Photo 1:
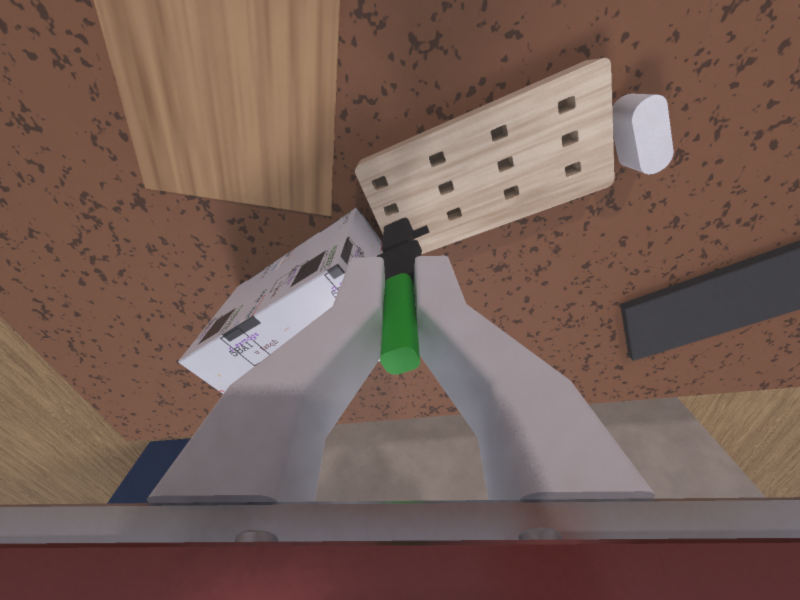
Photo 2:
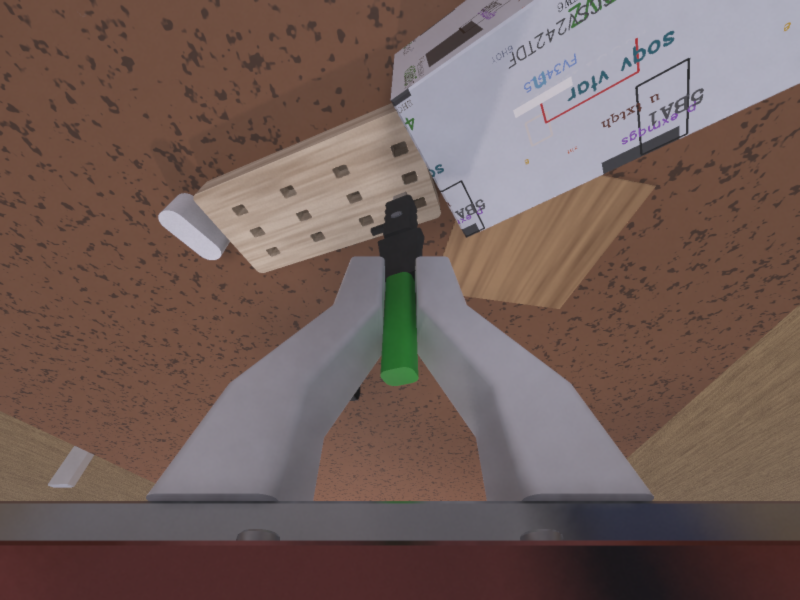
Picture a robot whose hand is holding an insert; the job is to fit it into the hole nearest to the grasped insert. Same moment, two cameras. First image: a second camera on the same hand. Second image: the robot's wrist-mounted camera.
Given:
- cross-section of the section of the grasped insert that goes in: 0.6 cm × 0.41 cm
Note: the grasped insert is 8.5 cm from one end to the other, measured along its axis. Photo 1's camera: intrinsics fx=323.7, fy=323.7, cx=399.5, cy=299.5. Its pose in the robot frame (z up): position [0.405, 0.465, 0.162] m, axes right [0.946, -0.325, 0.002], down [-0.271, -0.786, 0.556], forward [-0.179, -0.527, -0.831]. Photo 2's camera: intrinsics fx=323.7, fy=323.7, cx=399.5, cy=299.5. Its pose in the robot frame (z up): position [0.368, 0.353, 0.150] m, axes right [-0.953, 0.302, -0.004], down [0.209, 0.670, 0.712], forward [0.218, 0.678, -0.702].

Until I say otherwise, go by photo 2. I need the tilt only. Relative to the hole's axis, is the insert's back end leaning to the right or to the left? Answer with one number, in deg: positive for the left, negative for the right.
0

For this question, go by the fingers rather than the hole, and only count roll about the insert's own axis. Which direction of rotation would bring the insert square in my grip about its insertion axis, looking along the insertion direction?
Clockwise

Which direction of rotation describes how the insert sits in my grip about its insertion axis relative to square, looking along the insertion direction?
Counterclockwise

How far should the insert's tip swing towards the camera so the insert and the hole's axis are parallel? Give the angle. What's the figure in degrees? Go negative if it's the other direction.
0

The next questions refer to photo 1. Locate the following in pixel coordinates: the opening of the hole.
(391, 210)

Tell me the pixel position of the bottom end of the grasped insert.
(398, 224)

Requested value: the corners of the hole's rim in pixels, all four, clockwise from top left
(382, 207), (395, 202), (399, 212), (386, 217)

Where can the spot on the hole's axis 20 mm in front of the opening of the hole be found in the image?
(390, 224)

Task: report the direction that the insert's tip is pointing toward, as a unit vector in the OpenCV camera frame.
[-0.01, -0.55, 0.83]

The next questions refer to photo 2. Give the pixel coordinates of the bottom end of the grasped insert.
(401, 197)

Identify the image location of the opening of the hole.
(409, 177)

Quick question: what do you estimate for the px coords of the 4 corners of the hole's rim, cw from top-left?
(401, 175), (415, 170), (418, 180), (404, 185)

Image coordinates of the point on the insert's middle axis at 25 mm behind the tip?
(401, 231)

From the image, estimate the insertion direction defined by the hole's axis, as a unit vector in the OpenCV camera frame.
[0.00, -0.71, 0.70]

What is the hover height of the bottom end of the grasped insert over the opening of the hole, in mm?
18.9 mm

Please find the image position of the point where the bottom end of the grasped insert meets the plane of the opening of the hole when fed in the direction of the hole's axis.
(401, 177)

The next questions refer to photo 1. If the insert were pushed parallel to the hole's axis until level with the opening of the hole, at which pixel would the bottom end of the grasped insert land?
(398, 210)

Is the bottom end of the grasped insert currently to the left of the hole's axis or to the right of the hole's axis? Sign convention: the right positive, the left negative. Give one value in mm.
+3.9
